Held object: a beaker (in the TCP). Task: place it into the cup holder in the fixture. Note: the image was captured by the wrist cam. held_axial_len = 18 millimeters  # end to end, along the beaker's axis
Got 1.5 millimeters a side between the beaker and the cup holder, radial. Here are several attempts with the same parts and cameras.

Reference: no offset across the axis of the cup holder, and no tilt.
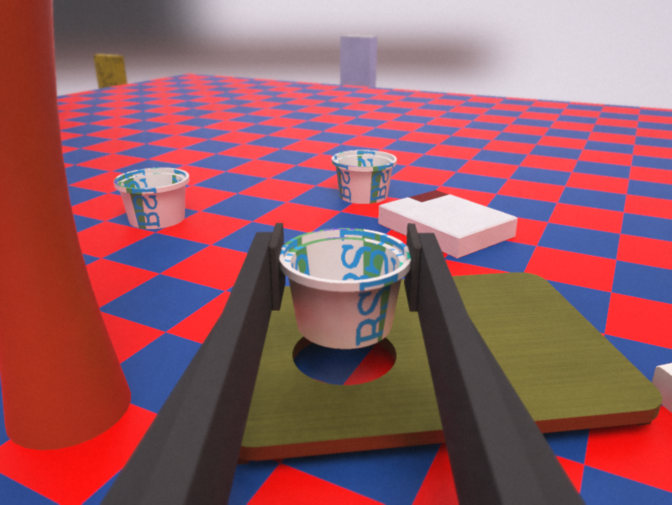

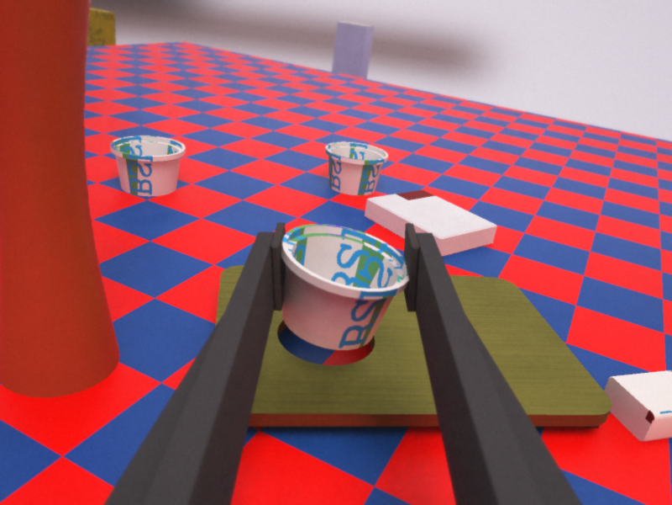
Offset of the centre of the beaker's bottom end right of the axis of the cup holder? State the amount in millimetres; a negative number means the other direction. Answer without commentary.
0

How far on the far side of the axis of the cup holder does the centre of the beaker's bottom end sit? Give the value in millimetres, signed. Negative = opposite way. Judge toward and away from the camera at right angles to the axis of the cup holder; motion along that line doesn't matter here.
-8
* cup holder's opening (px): [326, 335]
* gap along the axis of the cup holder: 10 mm
